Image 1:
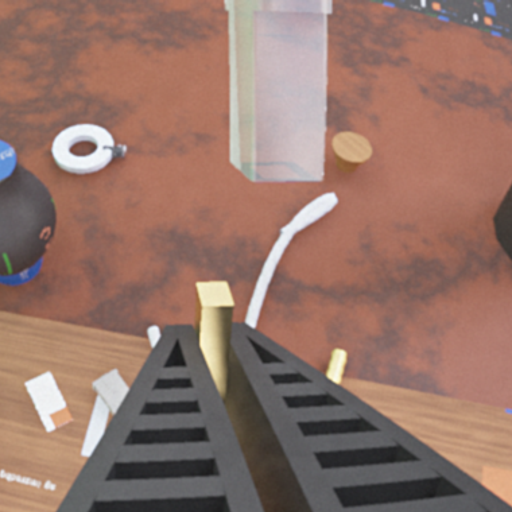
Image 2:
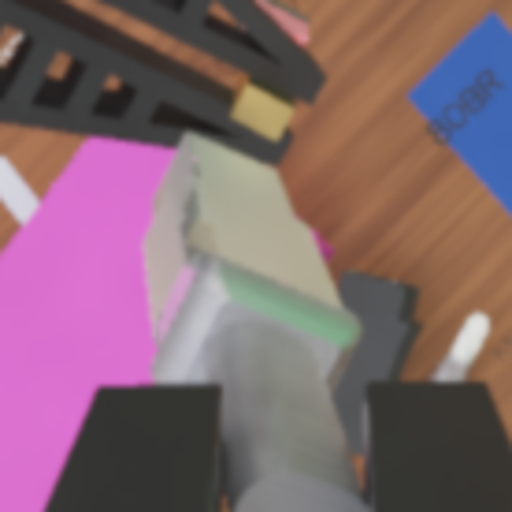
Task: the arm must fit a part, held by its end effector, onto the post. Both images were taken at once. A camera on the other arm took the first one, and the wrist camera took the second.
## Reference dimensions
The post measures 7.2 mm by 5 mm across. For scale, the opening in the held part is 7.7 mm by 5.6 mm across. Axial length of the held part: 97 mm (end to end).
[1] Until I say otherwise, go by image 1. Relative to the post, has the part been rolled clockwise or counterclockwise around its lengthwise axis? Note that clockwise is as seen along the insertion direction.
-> Counterclockwise
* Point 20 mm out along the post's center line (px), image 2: (259,140)
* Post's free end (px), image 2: (262,113)
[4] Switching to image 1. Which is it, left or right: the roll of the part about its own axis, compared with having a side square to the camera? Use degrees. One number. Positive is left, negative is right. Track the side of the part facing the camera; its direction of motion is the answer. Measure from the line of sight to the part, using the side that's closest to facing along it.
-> -18
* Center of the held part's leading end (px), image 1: (274,171)
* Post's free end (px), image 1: (214,293)
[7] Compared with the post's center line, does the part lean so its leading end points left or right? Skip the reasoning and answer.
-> Right
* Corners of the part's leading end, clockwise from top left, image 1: (229,162), (294,161), (324,182), (251,183)
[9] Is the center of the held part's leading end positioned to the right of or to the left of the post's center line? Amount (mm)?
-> 8 mm right
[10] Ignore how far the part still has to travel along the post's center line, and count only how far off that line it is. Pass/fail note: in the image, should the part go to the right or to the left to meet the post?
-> To the left
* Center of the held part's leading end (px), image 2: (214,188)
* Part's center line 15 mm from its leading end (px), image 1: (276,69)
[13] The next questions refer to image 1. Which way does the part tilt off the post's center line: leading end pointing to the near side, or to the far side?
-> Near side
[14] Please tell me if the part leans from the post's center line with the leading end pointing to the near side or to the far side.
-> Near side
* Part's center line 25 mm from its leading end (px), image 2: (230,247)
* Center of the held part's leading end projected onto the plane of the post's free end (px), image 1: (263,299)
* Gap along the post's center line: 22 mm
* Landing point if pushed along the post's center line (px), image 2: (221,154)
